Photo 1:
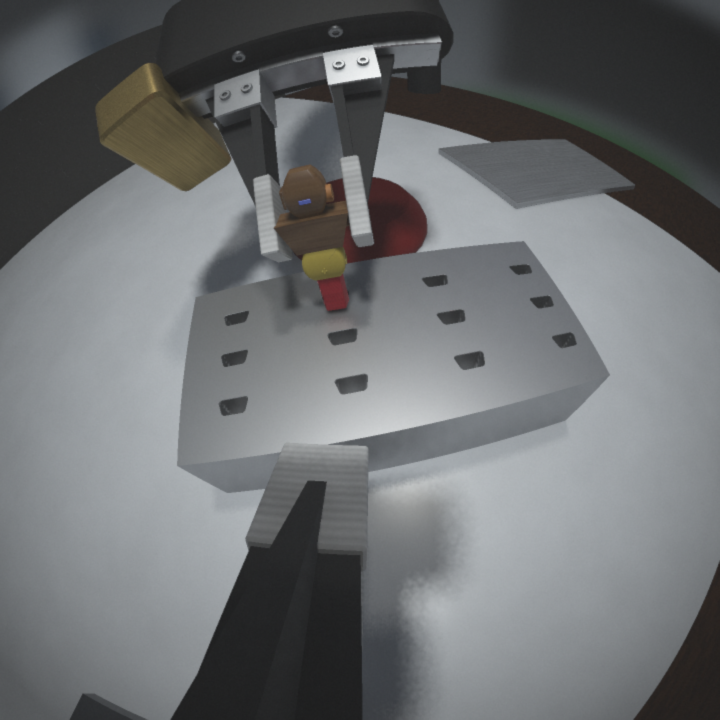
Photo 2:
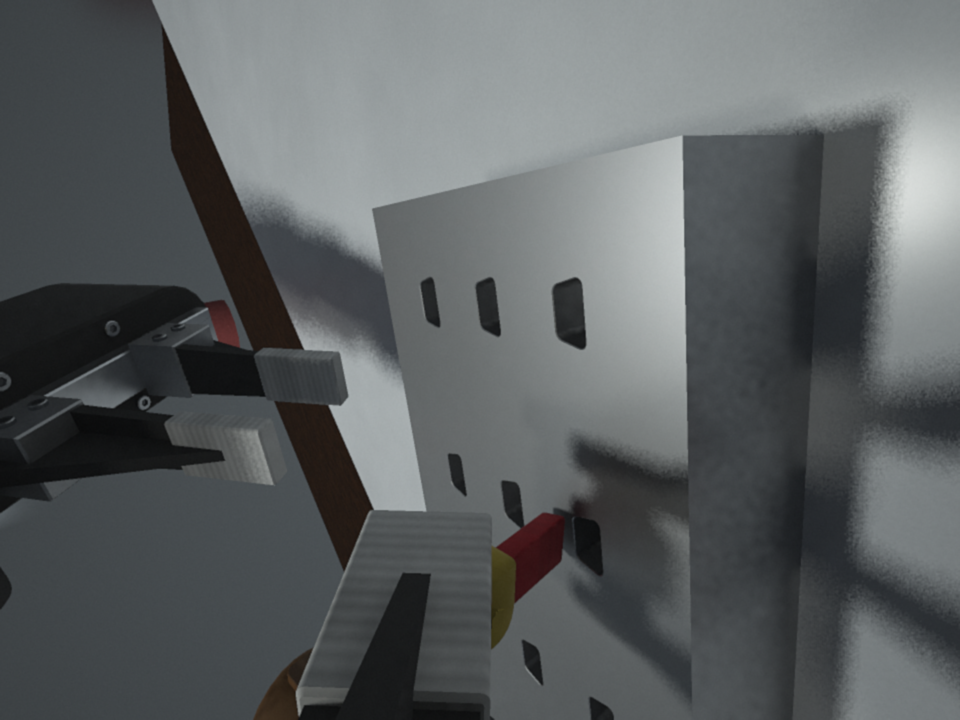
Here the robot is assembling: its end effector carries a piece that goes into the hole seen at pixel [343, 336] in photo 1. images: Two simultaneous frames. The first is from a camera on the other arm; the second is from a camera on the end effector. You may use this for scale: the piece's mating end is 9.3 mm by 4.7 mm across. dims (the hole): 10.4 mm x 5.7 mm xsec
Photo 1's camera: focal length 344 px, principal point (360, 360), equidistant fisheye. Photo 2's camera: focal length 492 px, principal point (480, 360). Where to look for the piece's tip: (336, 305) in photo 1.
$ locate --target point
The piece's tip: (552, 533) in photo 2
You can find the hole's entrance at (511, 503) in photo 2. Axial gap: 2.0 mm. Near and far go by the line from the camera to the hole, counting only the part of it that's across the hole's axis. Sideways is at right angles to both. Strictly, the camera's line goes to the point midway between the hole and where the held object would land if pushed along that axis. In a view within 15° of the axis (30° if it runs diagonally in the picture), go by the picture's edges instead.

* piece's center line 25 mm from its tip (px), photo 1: (320, 246)
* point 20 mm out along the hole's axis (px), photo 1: (335, 296)
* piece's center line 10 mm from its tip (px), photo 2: (516, 563)
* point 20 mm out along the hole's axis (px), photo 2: (426, 552)
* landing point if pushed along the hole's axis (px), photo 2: (560, 528)
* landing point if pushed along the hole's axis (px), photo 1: (337, 309)
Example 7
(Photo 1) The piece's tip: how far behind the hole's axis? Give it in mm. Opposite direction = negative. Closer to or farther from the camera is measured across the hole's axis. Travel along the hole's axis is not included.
12.9
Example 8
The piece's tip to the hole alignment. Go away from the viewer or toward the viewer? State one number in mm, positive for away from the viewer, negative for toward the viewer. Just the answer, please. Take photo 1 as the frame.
-12.9
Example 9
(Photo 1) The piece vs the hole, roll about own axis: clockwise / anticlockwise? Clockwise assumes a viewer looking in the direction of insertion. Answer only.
clockwise
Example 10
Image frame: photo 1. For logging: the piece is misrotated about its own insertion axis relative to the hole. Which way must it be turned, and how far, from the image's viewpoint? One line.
counterclockwise 7 degrees
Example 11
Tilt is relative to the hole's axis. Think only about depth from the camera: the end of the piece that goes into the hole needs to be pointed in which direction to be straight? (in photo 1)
Away from the camera
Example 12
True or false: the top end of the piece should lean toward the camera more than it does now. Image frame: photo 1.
True
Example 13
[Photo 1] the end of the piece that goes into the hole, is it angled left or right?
right
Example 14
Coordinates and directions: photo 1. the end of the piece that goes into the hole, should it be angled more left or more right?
left
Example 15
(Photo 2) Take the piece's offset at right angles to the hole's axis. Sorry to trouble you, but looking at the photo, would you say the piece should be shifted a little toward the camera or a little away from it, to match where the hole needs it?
away
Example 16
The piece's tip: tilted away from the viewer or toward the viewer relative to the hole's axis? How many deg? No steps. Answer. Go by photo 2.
10° away
